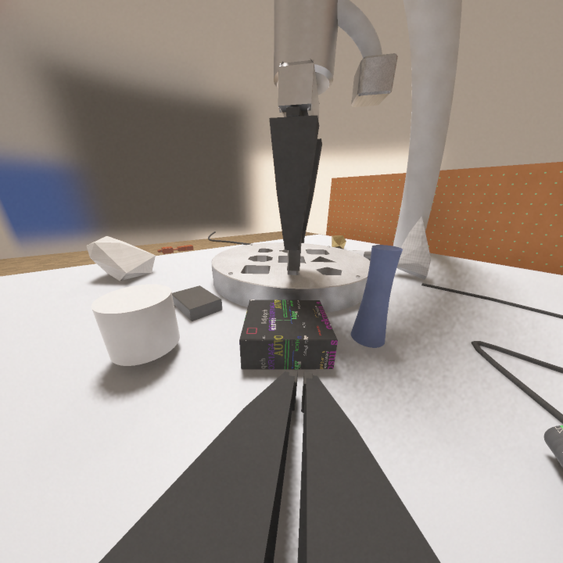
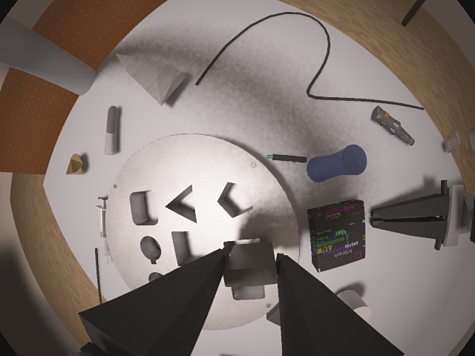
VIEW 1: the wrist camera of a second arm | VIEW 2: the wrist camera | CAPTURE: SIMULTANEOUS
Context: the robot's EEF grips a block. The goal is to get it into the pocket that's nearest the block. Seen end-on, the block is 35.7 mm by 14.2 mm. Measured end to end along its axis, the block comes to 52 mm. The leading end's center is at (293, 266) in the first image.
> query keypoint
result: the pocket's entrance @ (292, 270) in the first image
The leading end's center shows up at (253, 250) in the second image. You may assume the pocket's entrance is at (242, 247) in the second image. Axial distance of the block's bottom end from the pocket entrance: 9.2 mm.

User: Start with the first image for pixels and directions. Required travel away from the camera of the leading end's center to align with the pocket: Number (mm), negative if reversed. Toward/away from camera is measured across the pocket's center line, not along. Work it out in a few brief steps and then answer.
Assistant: The first image: leading end at (293, 266), pocket at (292, 270)
The second image: leading end at (253, 250), pocket at (242, 247)
Let g be the gap along the axis, d the offset away from the first image's camera, and s the offset to the right in the first image
s ≈ 0.0 mm
In the first image it looks 5.0 mm out along the axis: 0.95 g + 0.32 d = 5.0
In the second image it looks 11.1 mm across the axis (right is positive): -0.94 d - 0.33 s = 11.1
Solving: g = 9.2 mm, d = -11.8 mm
Answer: +11.8
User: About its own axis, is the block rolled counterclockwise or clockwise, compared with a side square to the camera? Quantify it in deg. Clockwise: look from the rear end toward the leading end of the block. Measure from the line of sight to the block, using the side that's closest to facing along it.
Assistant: counterclockwise, 3°
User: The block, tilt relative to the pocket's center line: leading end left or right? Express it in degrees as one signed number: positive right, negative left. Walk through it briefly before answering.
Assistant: Leading end at (293, 266)
10 mm back along its center line: (293, 258)
If it were straight, that would be at (293, 258)
The difference has a component of 0.0 px left
At about 0.82 px/mm, that's 0.0 / 0.82 = 0.0 mm
Its rear end leans asin(0.0 / 10) = 0° that way
Answer: 0
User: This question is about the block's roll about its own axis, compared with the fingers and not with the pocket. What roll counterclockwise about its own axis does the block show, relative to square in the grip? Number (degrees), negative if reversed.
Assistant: +12
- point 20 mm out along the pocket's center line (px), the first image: (293, 255)
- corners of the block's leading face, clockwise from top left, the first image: (287, 262), (297, 262), (299, 271), (287, 270)
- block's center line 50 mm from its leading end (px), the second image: (250, 276)
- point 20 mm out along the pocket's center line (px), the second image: (239, 254)
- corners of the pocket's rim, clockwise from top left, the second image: (222, 241), (259, 238), (261, 252), (225, 255)
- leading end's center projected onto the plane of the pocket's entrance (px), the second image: (254, 246)
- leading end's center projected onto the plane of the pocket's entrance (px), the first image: (292, 273)
